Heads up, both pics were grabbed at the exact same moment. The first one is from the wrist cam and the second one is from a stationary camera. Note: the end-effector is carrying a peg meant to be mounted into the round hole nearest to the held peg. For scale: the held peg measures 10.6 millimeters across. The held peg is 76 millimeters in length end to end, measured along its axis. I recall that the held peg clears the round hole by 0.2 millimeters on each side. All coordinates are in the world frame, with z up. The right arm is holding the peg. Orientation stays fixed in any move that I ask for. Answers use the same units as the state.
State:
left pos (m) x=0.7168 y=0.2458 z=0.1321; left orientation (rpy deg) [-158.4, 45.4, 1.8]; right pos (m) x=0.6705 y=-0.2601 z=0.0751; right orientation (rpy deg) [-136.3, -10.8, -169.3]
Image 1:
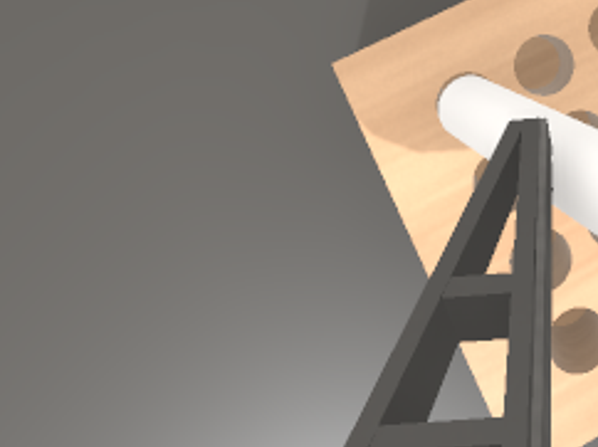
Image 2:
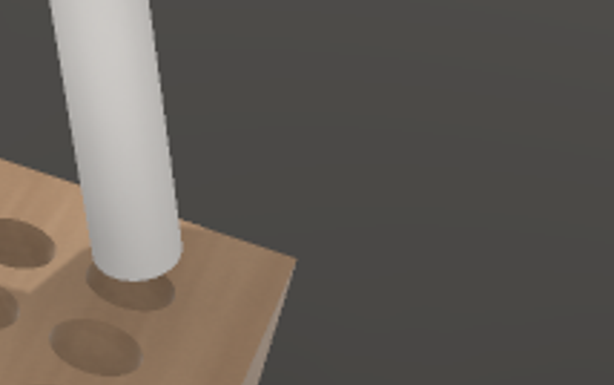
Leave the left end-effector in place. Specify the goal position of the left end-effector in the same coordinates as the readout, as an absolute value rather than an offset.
x=0.7168 y=0.2458 z=0.1321
